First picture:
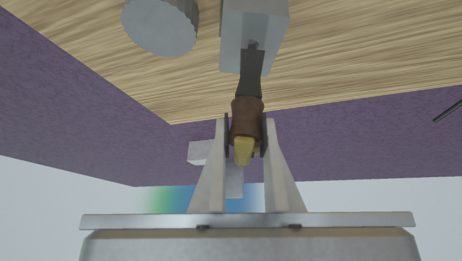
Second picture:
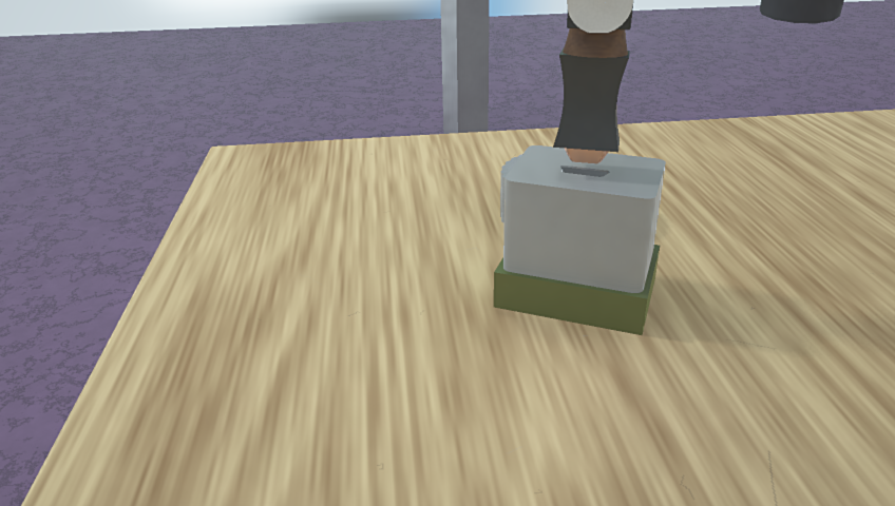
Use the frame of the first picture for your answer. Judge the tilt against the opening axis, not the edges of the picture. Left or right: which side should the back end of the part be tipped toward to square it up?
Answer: Right
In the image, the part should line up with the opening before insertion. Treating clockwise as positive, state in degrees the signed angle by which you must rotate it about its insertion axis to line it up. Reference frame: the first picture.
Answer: +7°
